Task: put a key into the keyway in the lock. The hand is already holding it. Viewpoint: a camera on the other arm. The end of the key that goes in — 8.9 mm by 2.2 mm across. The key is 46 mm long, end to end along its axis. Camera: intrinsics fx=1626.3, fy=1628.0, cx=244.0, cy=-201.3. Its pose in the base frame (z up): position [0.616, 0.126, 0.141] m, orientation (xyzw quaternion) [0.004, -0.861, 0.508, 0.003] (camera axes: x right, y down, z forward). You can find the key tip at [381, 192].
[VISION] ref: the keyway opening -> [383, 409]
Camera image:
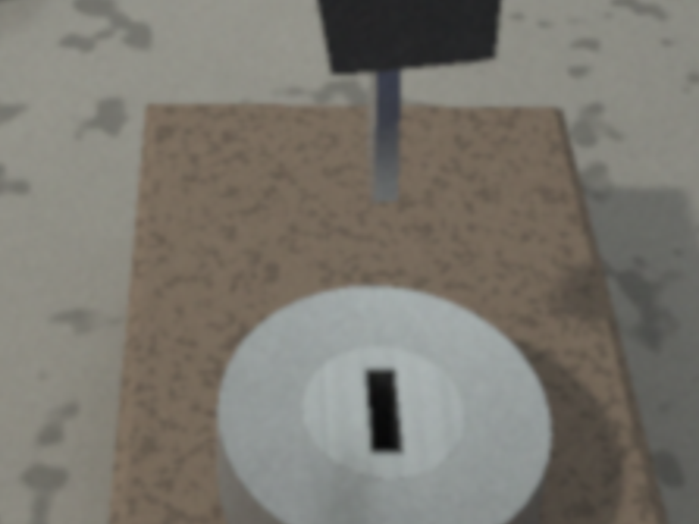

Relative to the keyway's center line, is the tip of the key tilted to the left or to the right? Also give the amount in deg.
2 deg right

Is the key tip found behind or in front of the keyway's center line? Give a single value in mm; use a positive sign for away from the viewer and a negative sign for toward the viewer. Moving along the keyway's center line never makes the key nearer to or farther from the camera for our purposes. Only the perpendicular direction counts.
13.5

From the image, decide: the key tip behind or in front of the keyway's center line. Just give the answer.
behind

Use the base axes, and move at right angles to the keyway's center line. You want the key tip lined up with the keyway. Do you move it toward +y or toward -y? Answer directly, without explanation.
+y

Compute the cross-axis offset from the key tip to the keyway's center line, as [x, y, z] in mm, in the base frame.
[0.0, 13.6, 0.0]

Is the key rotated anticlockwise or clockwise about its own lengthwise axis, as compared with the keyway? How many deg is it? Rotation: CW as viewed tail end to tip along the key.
1 deg anticlockwise

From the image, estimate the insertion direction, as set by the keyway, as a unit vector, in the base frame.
[0.00, 0.00, -1.00]
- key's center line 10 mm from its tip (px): [382, 110]
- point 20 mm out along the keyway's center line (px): [395, 249]
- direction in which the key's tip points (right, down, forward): [0.02, 0.87, 0.49]
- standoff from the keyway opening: 14.0 mm
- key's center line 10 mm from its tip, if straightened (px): [386, 109]
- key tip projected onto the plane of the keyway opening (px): [374, 299]
